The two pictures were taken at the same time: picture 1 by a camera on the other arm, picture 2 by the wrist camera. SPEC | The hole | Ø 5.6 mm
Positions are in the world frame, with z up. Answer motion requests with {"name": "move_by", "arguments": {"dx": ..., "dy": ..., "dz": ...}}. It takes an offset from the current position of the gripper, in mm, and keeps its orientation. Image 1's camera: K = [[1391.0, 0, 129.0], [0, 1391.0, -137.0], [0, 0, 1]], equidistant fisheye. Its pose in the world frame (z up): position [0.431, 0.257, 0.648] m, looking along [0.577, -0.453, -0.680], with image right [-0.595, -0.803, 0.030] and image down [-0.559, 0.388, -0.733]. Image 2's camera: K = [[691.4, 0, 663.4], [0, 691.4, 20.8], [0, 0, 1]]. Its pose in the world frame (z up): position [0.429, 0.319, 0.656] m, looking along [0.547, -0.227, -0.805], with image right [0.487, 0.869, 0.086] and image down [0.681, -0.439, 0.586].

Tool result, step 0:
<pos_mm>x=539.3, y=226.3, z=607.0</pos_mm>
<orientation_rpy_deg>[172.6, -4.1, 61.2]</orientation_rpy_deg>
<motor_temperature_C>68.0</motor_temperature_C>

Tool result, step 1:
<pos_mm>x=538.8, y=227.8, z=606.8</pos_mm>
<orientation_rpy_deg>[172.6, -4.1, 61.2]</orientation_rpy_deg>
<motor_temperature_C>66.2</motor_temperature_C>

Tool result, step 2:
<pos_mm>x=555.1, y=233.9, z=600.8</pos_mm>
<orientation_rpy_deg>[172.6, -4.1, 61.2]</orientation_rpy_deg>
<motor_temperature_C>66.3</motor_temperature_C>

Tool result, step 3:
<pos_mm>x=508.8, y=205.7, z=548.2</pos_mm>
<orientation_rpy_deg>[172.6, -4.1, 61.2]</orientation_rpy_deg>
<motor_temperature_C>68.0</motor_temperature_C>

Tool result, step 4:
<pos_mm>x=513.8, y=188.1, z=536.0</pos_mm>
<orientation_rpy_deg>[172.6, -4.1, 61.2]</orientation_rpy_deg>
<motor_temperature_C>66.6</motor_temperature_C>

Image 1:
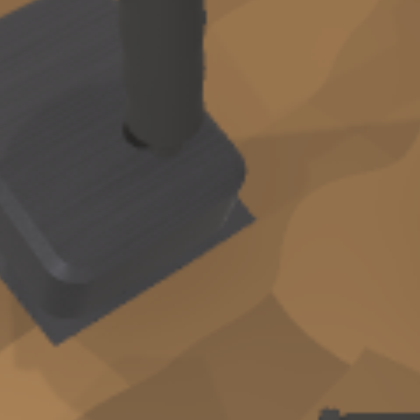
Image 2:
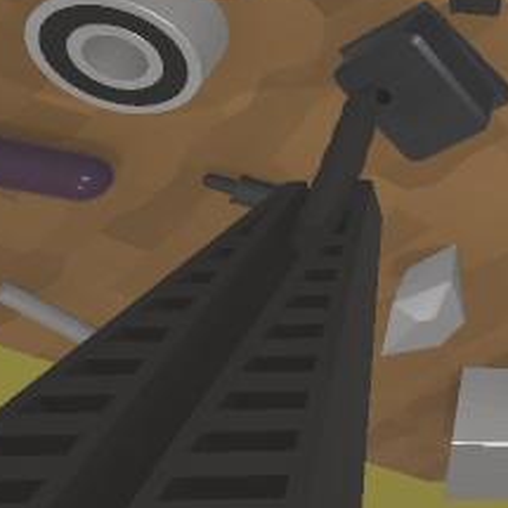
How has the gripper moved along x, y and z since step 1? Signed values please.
x=-25.0, y=-39.7, z=-70.8
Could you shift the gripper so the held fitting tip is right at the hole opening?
{"name": "move_by", "arguments": {"dx": 4.6, "dy": 0.6, "dz": -0.2}}
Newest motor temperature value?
66.6 C
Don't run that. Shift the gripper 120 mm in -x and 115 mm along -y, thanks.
{"name": "move_by", "arguments": {"dx": -120.0, "dy": -115.0, "dz": 0.0}}
